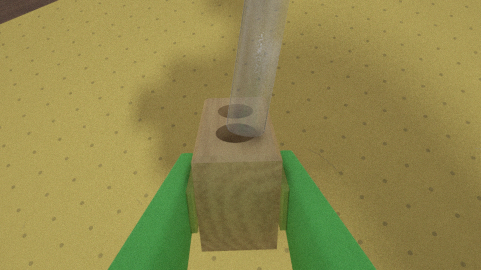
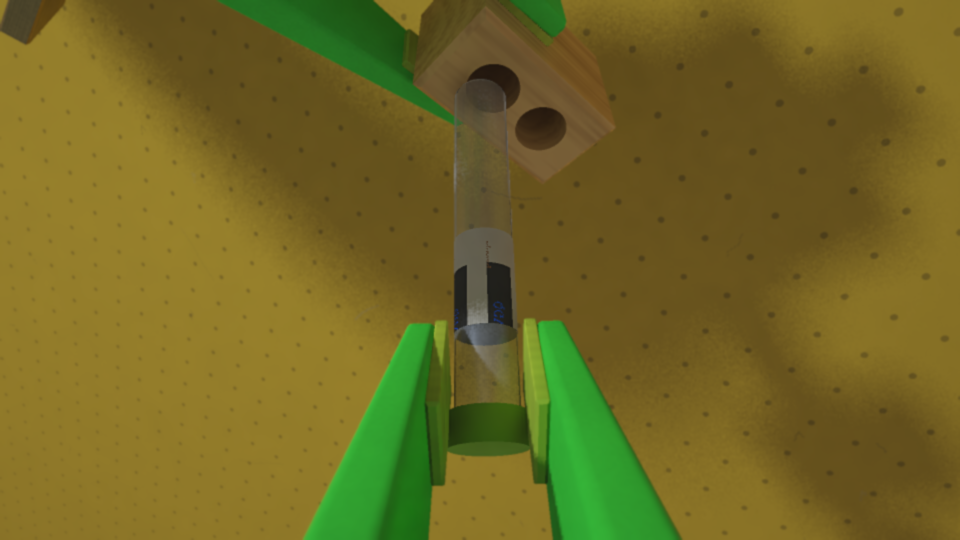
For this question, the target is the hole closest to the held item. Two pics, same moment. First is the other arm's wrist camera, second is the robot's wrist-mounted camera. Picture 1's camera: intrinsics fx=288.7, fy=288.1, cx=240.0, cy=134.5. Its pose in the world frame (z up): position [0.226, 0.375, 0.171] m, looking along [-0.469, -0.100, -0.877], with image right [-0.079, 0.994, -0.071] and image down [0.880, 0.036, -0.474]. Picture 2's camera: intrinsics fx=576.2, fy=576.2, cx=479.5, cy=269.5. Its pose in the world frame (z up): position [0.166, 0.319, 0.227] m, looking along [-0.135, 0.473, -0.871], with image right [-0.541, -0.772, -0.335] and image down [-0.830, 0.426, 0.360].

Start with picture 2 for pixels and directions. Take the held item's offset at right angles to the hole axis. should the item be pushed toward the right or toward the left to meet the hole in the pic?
toward the right

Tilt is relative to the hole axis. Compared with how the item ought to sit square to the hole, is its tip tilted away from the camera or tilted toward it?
Toward it

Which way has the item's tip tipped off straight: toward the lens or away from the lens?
Toward the lens, by 14°.

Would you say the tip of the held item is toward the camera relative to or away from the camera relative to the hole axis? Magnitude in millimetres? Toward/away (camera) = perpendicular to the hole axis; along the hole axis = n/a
1 mm away

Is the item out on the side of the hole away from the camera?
Yes

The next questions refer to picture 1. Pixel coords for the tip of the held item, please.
(245, 130)

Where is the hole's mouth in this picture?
(236, 132)

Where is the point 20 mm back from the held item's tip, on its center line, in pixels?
(255, 66)

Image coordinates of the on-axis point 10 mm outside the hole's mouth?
(235, 103)

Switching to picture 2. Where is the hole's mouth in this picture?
(493, 89)

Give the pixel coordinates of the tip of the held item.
(480, 96)

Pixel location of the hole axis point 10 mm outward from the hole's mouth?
(494, 112)

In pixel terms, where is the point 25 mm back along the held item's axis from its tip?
(482, 181)

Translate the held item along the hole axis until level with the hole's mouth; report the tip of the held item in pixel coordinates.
(479, 92)

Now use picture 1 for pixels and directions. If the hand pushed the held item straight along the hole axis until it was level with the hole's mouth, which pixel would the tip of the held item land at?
(245, 134)

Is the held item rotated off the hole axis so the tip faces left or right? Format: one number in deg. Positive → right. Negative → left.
-10

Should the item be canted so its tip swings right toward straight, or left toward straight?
Right
